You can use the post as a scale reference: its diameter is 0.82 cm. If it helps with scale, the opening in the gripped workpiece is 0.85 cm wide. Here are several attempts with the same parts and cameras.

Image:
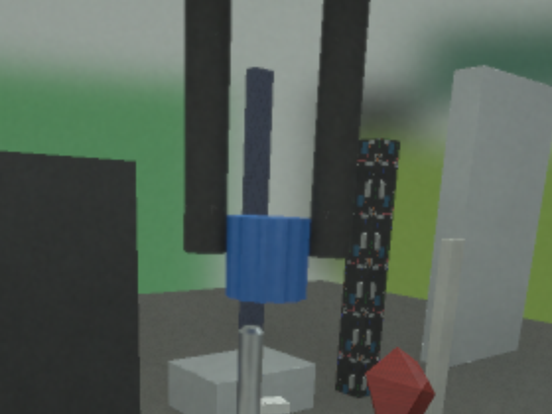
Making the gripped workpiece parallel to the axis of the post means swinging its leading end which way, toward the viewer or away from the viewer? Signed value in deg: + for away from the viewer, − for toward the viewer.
0
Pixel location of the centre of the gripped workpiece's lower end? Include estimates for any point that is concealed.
(265, 296)

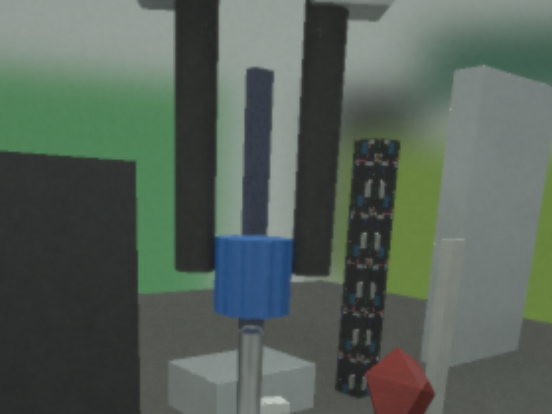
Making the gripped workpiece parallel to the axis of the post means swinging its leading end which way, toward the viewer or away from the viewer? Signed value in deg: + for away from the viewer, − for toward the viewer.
0
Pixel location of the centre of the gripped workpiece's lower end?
(251, 311)

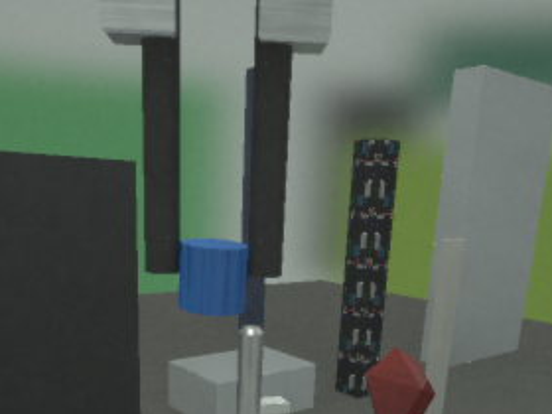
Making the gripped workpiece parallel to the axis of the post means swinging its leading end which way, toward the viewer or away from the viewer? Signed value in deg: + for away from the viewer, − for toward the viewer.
-4
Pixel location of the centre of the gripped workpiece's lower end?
(211, 307)

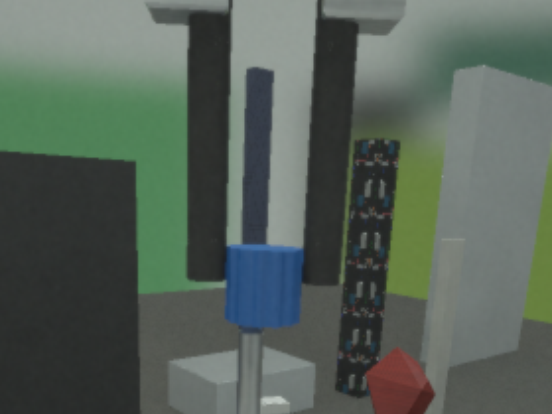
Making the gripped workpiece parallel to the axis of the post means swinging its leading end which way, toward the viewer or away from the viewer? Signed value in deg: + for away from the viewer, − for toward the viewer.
0
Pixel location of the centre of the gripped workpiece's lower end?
(262, 319)

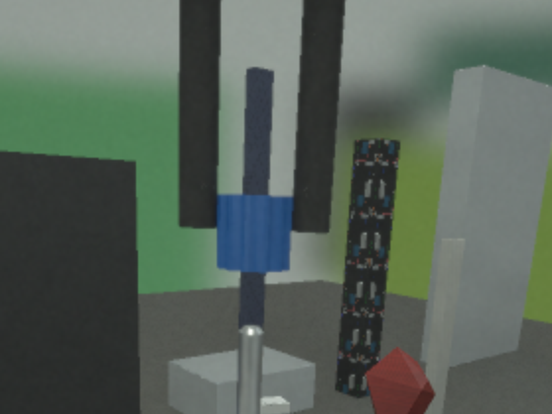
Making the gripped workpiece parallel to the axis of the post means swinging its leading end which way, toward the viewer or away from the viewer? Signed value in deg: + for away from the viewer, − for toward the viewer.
0
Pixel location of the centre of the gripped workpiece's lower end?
(253, 267)

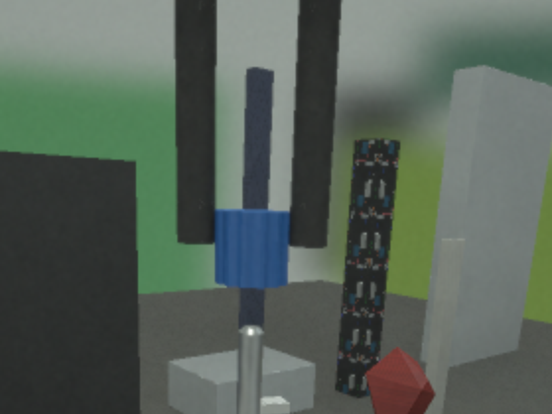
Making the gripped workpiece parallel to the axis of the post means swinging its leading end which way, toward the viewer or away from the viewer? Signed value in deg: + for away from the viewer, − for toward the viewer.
0
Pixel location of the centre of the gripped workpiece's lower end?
(251, 282)
